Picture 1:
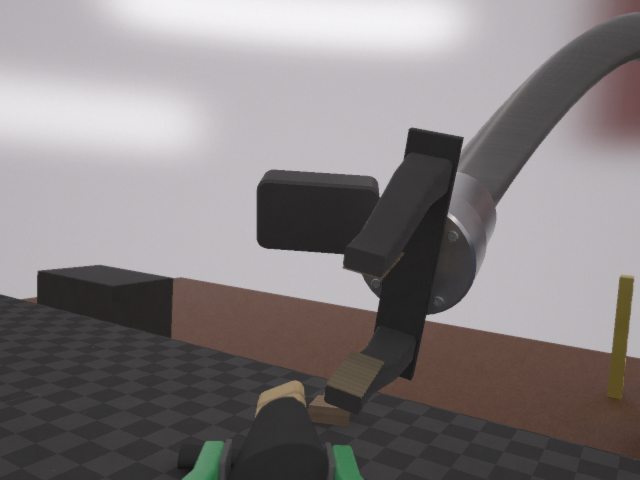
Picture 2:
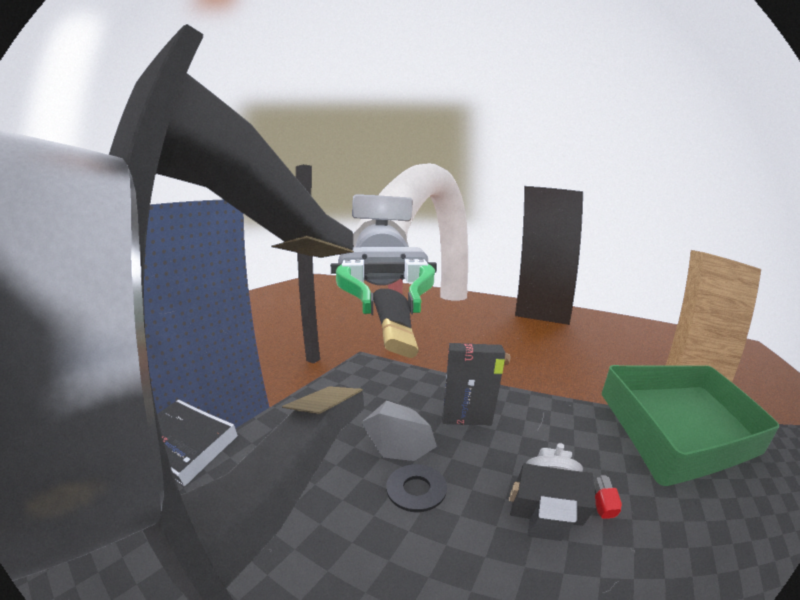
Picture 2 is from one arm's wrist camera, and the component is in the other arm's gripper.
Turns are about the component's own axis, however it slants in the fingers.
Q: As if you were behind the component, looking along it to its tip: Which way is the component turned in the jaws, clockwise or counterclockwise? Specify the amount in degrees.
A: 24 degrees counterclockwise
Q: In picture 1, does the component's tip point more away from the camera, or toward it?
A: away
